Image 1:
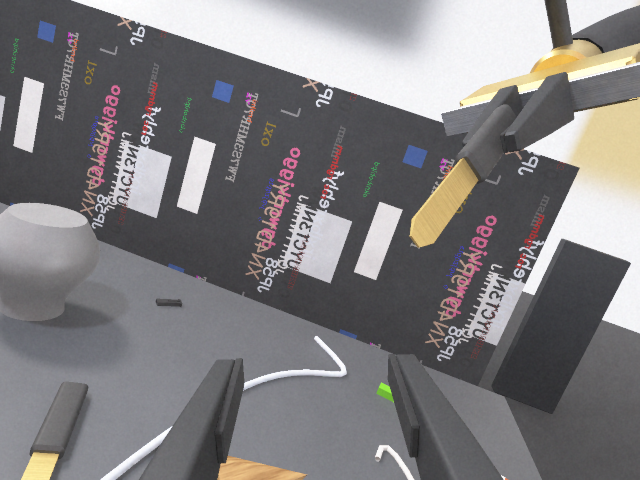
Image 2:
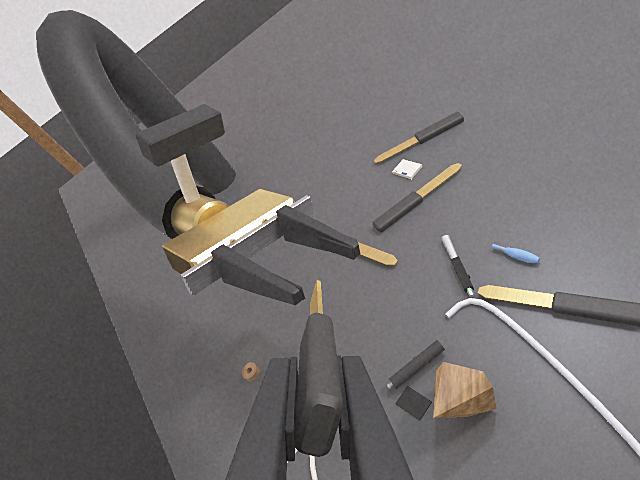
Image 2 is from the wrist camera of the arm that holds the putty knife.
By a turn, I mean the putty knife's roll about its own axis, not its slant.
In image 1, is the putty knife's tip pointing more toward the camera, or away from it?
Toward
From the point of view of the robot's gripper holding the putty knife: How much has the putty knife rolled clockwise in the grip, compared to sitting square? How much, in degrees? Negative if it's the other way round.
17
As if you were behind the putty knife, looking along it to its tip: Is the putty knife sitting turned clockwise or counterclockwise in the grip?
Clockwise
